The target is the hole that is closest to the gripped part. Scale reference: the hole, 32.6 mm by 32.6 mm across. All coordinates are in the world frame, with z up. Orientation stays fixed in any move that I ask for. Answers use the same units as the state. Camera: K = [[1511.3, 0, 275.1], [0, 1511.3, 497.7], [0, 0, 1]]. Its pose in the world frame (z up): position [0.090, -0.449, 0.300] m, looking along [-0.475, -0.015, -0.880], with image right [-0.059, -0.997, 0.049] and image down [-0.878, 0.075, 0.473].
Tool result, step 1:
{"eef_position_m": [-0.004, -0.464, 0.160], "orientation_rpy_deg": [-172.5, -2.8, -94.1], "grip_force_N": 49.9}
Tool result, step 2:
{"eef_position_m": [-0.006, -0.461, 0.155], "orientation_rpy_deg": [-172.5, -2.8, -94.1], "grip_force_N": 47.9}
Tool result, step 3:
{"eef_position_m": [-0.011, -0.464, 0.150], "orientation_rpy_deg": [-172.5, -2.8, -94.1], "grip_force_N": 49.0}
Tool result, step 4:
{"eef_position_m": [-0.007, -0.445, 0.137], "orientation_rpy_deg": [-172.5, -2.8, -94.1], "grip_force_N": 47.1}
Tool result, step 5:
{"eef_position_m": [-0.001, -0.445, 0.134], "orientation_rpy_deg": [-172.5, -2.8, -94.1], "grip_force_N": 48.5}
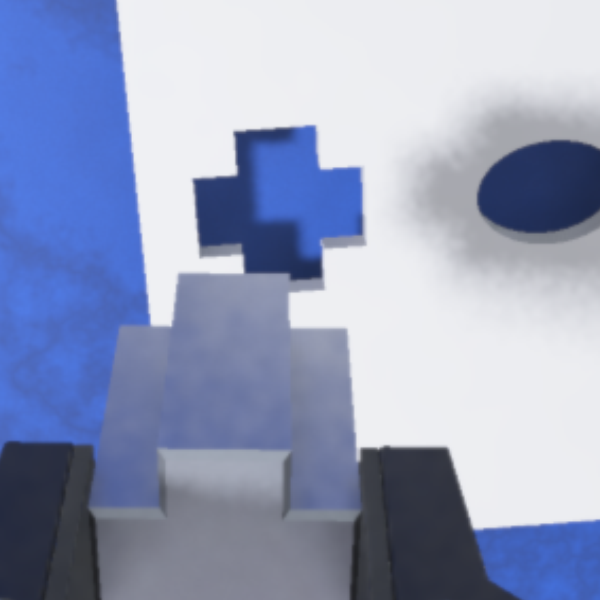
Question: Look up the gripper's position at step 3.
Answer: [-0.011, -0.464, 0.150]
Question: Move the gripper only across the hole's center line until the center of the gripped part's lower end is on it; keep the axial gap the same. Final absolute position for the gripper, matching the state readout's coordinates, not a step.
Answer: [-0.003, -0.456, 0.134]
